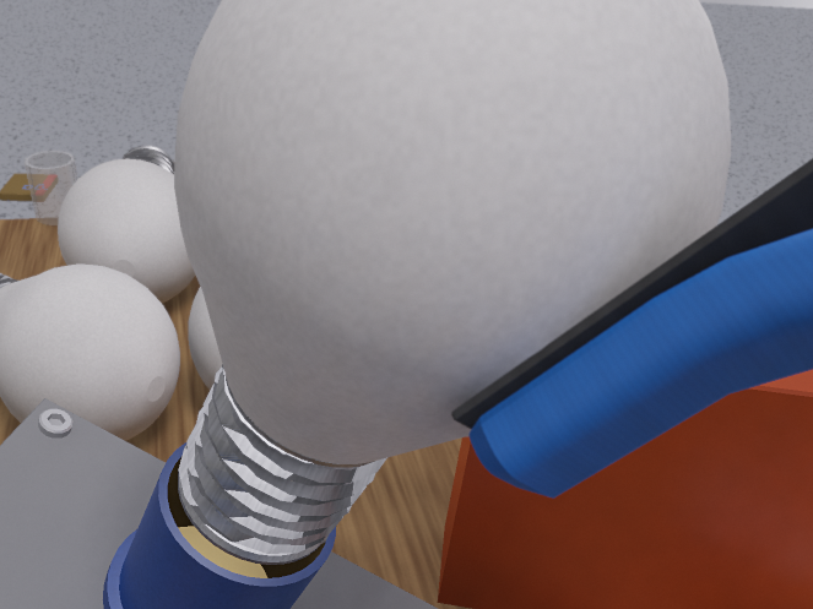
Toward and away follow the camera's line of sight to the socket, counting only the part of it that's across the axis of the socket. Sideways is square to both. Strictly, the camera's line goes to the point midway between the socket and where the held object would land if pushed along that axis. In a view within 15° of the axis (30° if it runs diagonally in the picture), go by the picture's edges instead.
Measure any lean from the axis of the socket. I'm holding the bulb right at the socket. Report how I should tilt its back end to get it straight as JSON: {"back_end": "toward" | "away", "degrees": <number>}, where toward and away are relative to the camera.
{"back_end": "away", "degrees": 2}

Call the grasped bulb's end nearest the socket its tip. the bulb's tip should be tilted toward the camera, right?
yes
